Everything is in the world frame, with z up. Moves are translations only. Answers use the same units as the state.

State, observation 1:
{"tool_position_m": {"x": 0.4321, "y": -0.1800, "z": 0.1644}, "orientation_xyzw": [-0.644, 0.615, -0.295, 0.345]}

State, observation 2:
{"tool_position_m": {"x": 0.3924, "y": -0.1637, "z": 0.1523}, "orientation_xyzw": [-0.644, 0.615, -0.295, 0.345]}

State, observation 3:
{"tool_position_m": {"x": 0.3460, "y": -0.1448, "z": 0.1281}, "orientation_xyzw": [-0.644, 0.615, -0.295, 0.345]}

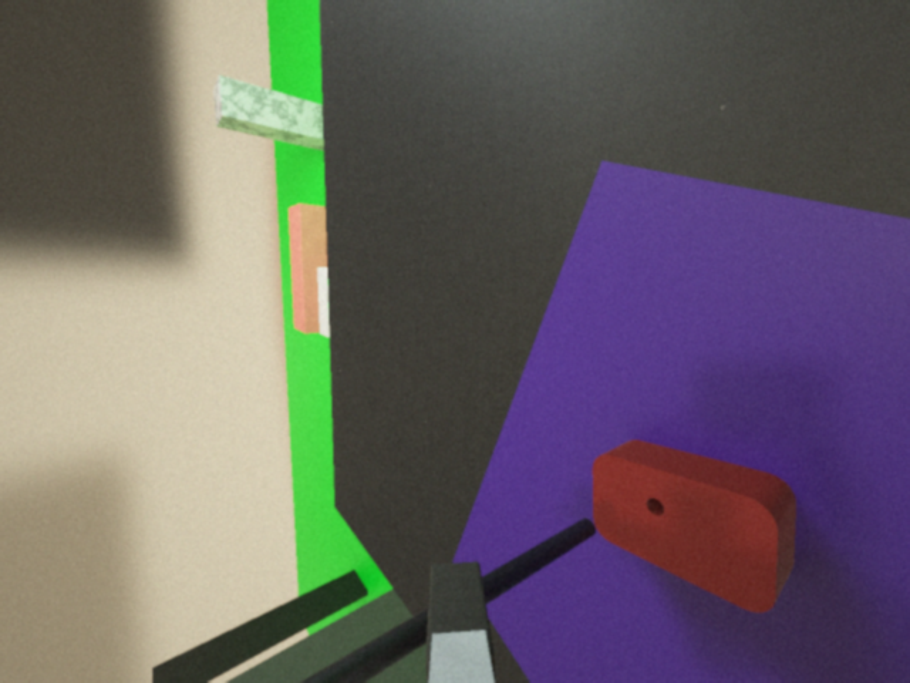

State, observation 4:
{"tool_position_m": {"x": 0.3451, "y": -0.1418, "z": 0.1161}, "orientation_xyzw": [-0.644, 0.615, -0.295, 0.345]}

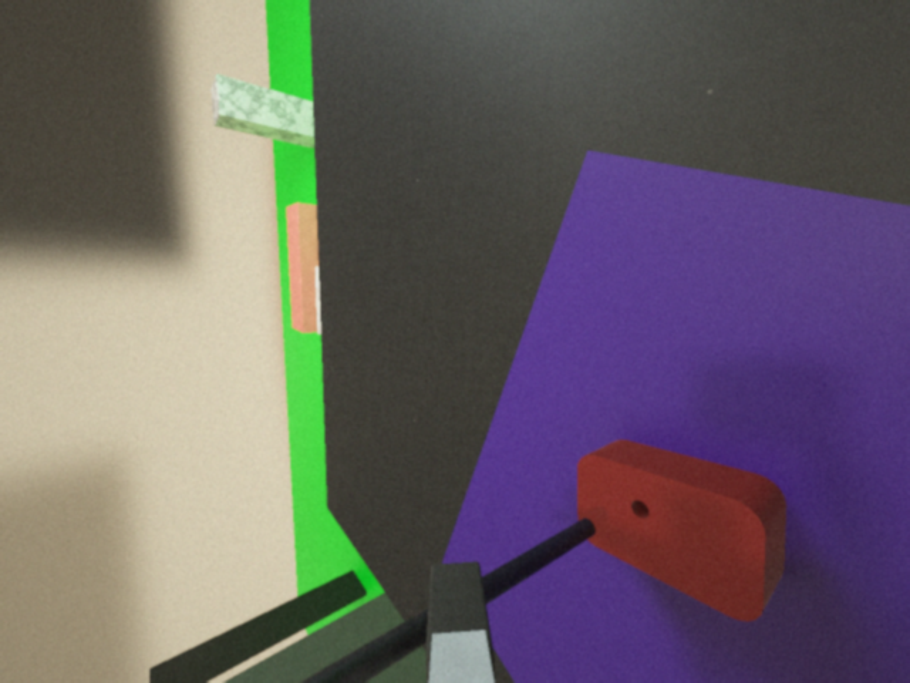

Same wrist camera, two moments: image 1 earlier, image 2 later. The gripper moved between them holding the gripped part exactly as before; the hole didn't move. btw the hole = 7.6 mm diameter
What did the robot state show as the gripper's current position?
{"x": 0.3451, "y": -0.1418, "z": 0.1161}
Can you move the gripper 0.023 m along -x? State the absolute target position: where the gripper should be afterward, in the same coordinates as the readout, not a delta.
{"x": 0.3221, "y": -0.1418, "z": 0.1161}
